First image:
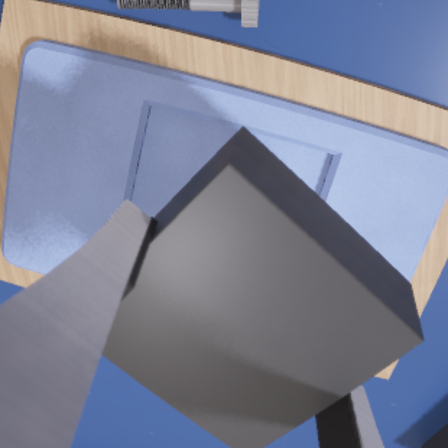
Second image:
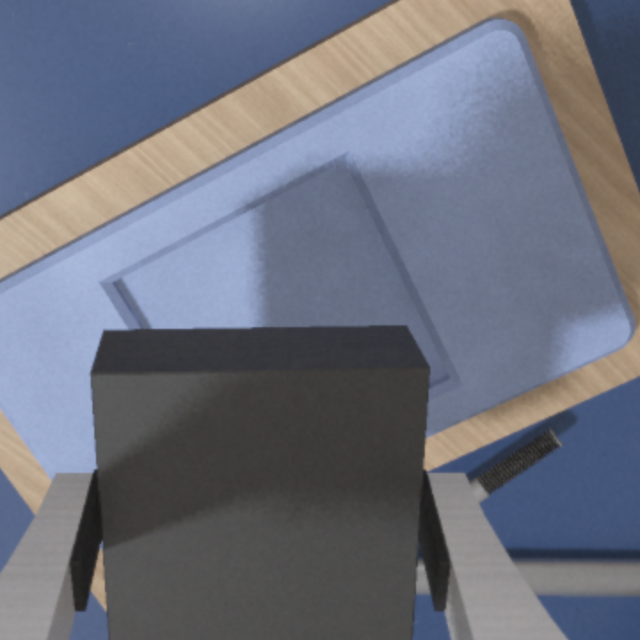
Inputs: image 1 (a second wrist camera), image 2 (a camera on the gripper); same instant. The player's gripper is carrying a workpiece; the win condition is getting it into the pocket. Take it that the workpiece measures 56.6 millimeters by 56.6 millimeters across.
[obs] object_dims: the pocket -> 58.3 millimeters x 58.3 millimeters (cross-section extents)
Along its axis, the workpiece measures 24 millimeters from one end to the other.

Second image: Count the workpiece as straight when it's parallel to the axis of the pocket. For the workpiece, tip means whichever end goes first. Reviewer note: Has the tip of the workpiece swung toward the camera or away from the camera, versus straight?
The tip has swung 4° away from the camera.
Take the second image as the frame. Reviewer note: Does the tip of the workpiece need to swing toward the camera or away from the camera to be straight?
The tip needs to swing 4° toward the camera.
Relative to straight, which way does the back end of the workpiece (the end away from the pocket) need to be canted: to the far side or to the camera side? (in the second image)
Far side
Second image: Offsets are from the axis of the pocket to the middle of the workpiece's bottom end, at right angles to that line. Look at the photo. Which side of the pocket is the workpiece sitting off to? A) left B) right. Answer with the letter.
A
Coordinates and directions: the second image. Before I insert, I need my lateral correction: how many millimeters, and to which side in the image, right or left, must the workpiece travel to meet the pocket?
8.0 mm, right
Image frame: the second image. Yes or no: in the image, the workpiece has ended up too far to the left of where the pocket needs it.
Yes
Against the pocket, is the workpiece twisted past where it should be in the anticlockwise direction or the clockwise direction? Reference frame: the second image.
clockwise
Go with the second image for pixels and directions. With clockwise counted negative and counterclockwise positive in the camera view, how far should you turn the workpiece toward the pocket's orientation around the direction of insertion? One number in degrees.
+28°
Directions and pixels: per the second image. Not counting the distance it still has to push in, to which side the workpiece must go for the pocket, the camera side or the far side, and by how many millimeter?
To the camera side, 9.2 mm.
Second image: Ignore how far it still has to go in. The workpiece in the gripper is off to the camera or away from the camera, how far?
Away from the camera, 9.2 mm.
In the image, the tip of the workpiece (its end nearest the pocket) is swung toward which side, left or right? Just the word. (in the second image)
left
